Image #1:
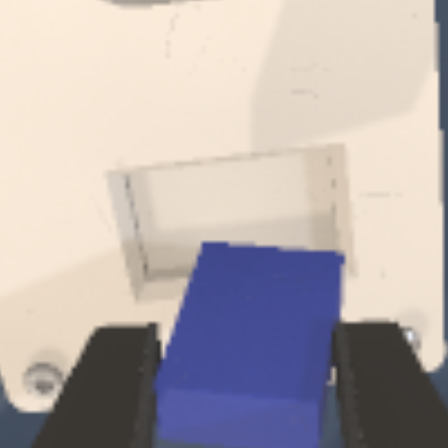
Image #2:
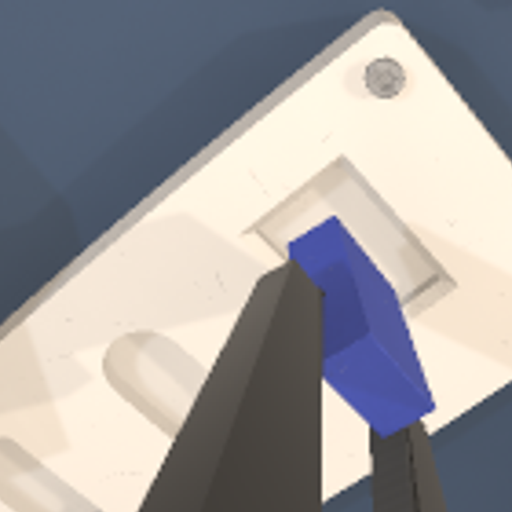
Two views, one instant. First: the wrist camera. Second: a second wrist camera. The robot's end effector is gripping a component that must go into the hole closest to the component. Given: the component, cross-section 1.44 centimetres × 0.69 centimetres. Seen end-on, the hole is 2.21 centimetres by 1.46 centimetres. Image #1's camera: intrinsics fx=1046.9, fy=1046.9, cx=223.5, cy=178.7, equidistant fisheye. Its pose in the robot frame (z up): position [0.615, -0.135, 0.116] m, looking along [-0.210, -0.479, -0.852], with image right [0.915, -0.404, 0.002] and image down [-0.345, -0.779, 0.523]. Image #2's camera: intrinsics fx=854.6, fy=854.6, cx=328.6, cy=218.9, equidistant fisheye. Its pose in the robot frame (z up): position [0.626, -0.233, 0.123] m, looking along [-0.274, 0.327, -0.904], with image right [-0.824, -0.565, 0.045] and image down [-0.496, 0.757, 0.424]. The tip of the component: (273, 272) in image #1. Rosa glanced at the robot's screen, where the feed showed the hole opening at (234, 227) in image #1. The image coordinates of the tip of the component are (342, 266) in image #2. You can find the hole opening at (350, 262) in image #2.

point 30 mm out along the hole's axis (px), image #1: (238, 423)
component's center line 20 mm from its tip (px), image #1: (240, 409)
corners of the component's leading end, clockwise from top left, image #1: (203, 239), (344, 251), (341, 304), (205, 292)
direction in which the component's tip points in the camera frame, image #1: [0.18, -0.53, 0.83]
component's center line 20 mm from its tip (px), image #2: (374, 379)
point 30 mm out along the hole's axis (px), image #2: (370, 398)
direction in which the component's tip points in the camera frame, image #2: [-0.16, -0.55, 0.82]
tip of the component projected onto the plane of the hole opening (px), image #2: (338, 238)
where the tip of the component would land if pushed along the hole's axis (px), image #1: (270, 230)

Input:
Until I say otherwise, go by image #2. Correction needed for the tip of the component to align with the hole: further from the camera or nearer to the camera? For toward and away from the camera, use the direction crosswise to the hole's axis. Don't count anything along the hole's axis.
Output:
further

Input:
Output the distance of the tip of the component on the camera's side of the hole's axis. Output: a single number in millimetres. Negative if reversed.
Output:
3.7

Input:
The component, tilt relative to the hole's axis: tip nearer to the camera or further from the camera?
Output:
nearer

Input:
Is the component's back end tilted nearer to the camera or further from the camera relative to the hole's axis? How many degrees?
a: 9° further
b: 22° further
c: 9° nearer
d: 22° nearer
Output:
a

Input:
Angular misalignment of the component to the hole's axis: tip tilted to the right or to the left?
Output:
left

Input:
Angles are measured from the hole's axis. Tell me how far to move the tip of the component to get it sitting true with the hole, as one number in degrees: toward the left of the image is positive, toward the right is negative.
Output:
-5°

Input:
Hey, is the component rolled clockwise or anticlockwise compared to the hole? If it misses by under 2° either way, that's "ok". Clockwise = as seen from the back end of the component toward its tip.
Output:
clockwise

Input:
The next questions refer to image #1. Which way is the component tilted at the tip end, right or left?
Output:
Right
